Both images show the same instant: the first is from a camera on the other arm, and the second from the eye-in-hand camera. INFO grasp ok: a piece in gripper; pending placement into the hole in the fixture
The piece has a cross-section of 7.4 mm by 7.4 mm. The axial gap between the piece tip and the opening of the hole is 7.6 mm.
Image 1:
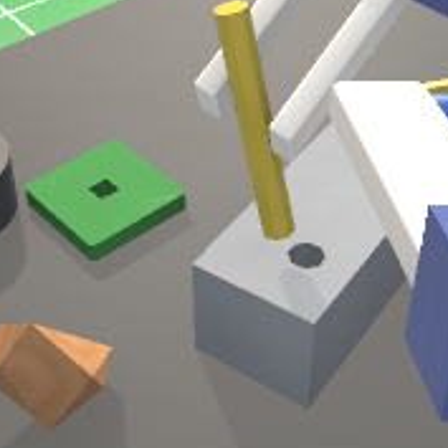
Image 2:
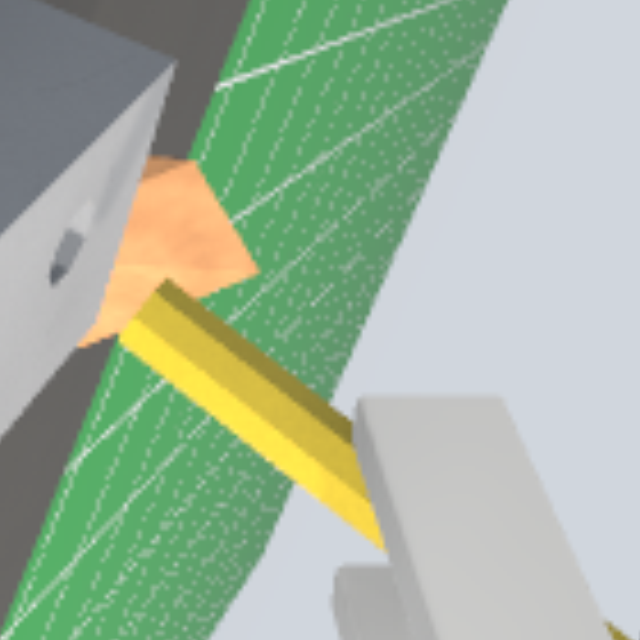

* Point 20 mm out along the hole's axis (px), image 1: (310, 193)
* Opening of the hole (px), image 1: (306, 255)
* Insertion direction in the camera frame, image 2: [-0.87, -0.40, 0.30]
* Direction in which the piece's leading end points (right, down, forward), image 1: [0.26, 0.87, 0.42]
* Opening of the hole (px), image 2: (71, 242)
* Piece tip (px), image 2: (141, 308)
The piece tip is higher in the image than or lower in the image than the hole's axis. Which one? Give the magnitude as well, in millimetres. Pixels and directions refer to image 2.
Lower, 2.8 mm
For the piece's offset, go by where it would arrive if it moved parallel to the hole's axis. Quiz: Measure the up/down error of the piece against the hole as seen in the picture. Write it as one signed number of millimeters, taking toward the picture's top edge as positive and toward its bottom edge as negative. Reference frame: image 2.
-2.8 mm
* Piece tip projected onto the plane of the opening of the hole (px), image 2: (72, 275)
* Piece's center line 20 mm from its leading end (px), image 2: (310, 441)
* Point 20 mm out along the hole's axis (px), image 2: (266, 335)
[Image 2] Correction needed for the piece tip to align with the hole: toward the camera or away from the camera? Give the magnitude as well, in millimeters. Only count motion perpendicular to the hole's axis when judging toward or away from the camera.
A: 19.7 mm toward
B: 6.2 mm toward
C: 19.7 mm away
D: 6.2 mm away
B
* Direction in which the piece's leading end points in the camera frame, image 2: [-0.78, -0.61, 0.17]
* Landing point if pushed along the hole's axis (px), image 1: (278, 253)
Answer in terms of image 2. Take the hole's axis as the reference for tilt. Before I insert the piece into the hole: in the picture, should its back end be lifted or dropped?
Lifted
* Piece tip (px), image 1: (279, 230)
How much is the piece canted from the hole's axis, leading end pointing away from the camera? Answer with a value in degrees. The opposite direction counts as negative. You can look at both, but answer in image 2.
-7
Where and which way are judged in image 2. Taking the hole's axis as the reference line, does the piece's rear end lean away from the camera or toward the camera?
Away
